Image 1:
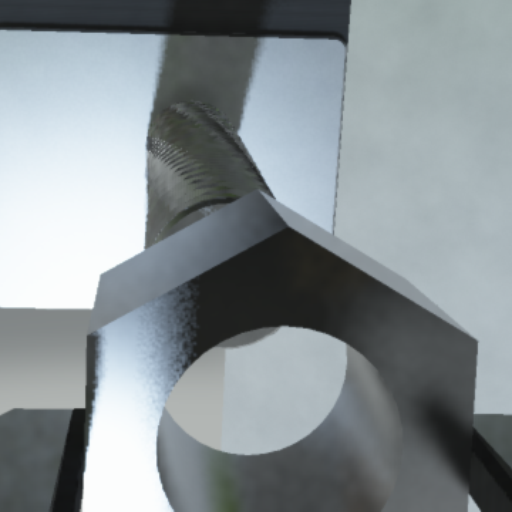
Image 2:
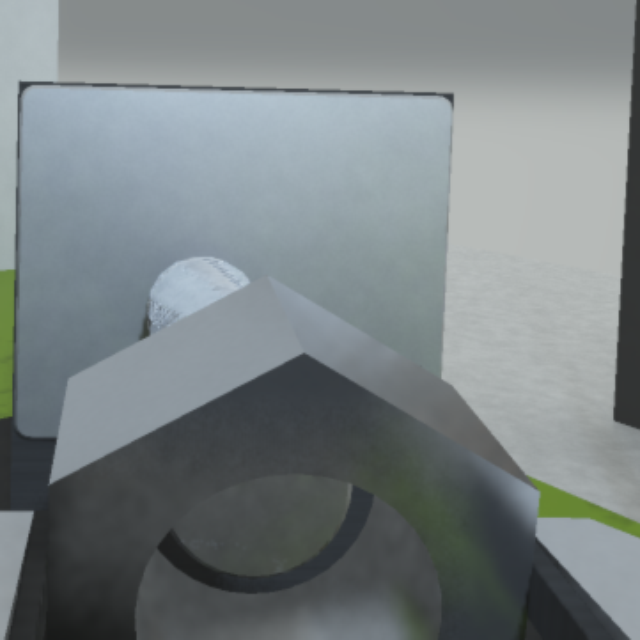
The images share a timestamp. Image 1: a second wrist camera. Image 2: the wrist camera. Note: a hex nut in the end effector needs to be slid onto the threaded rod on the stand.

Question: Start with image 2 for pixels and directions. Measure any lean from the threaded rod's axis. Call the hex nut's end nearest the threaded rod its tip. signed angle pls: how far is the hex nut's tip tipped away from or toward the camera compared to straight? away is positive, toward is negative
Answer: -6°
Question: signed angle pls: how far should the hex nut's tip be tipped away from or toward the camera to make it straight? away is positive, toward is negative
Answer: +6°
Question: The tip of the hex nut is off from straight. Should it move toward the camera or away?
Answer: away
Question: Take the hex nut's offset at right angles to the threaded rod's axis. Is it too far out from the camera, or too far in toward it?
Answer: Too far in toward the camera, 6 mm.
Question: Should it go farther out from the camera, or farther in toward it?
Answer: Farther out from the camera, 6 mm.
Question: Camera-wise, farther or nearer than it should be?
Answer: Nearer
